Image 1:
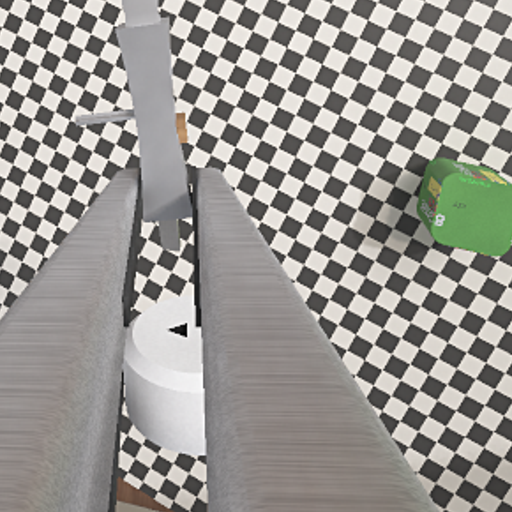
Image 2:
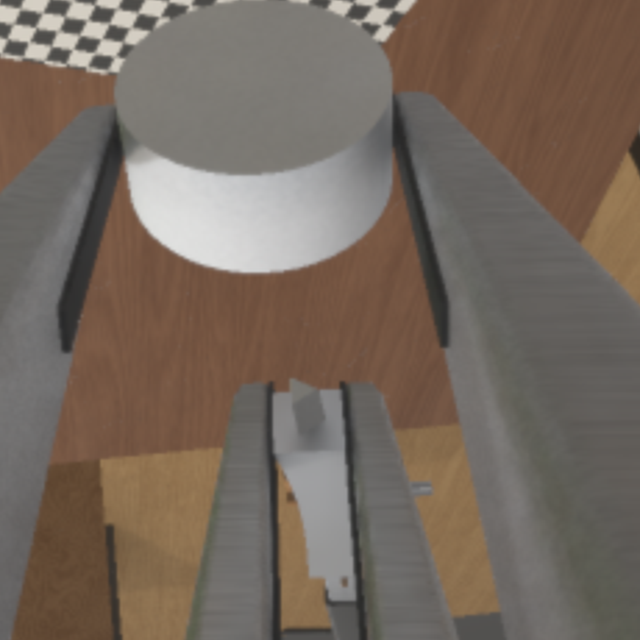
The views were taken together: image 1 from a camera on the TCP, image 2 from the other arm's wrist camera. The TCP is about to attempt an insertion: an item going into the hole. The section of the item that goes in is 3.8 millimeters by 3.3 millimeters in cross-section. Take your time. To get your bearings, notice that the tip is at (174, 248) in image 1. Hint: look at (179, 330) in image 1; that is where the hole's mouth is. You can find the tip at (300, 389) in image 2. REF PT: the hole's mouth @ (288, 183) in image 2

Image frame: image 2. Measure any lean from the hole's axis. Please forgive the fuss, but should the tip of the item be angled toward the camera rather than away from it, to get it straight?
No
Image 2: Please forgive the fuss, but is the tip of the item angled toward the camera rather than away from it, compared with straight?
Yes
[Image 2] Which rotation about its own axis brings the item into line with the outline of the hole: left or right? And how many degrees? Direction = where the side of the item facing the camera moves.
Hard to tell from this view: probably between 16.0° left and 12.0° right. A closer look or another angle would help.
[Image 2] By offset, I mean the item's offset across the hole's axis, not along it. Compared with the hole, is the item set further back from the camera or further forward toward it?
Further forward
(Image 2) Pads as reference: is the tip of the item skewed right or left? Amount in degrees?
Left, 5.3°
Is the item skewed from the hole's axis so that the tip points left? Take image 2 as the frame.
Yes
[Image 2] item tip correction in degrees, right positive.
5.4
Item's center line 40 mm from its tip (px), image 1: (143, 22)
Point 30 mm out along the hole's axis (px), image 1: (174, 191)
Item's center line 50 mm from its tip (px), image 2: (345, 578)
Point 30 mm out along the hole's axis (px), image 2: (299, 352)
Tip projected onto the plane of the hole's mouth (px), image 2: (290, 250)
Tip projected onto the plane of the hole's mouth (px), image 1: (179, 363)
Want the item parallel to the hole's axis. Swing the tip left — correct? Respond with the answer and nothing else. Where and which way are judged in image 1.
Yes
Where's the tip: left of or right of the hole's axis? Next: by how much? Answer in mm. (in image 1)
0 mm
